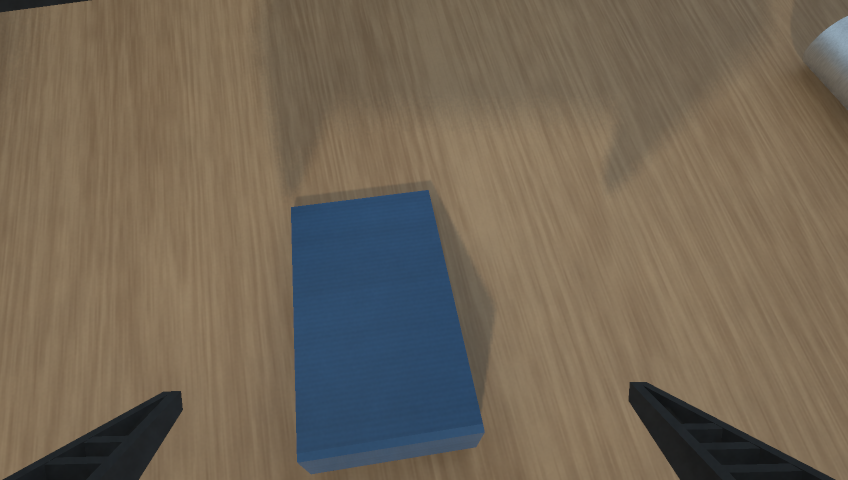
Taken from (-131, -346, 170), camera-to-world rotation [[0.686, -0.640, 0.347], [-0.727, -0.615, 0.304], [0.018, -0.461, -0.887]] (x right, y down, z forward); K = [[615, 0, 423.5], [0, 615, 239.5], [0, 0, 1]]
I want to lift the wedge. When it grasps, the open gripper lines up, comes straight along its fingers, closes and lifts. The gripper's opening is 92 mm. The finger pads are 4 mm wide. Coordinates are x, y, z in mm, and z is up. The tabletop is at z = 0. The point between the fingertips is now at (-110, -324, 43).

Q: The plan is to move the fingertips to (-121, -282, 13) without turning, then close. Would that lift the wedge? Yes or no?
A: No

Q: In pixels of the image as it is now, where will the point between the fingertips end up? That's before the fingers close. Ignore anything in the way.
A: (263, 340)

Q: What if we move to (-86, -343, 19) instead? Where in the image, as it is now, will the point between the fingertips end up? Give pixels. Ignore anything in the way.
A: (533, 398)

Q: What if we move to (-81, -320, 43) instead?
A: (483, 287)

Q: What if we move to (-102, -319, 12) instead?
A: (416, 385)

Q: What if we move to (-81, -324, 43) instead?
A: (500, 299)

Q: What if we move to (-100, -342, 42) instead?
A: (506, 420)

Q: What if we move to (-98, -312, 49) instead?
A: (404, 306)

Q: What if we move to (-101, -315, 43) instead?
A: (407, 331)
